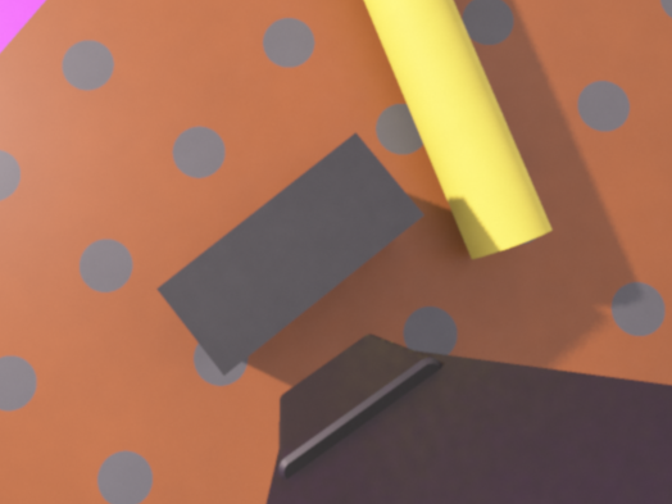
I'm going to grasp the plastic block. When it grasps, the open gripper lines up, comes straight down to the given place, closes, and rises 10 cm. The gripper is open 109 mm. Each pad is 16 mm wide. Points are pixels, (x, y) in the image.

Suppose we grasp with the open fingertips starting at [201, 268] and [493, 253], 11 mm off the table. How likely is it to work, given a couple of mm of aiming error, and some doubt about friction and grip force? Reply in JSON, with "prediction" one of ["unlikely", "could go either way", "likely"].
{"prediction": "unlikely"}
